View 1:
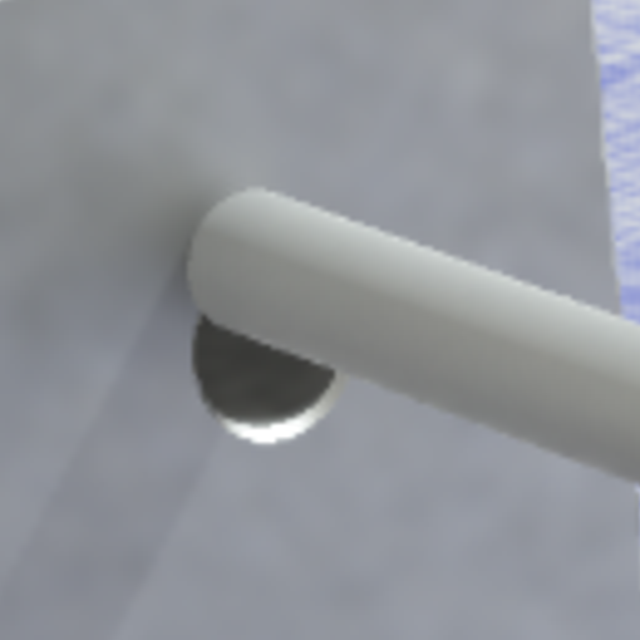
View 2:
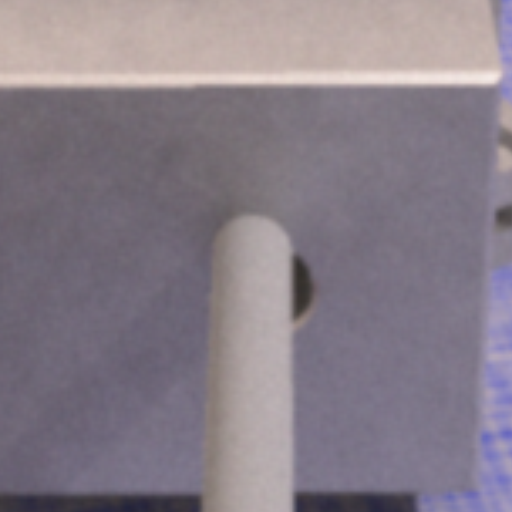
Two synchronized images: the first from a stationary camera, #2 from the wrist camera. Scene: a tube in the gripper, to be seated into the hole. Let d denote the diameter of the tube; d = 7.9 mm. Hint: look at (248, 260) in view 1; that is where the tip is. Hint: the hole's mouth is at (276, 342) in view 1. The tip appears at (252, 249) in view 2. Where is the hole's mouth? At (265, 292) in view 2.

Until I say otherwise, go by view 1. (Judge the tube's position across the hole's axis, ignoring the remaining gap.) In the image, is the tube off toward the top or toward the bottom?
Top

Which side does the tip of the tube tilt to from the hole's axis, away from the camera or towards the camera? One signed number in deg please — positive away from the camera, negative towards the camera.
0.0

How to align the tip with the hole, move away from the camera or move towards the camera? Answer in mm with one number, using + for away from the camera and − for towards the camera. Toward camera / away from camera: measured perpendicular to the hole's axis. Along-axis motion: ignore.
3.8

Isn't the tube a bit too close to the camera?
Yes

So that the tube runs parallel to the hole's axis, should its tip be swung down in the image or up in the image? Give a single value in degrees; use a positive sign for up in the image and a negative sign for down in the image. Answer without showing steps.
0.0
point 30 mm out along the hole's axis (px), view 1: (589, 461)
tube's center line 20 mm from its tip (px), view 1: (454, 336)
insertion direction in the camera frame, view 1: [-0.65, -0.22, 0.73]
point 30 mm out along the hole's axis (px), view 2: (264, 459)
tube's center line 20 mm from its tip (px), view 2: (250, 355)
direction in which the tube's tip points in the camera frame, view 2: [-0.02, -0.59, 0.80]
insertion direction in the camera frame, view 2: [-0.02, -0.59, 0.80]
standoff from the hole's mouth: 0.1 mm
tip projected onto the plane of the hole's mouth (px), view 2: (252, 248)
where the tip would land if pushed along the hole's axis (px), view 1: (247, 259)
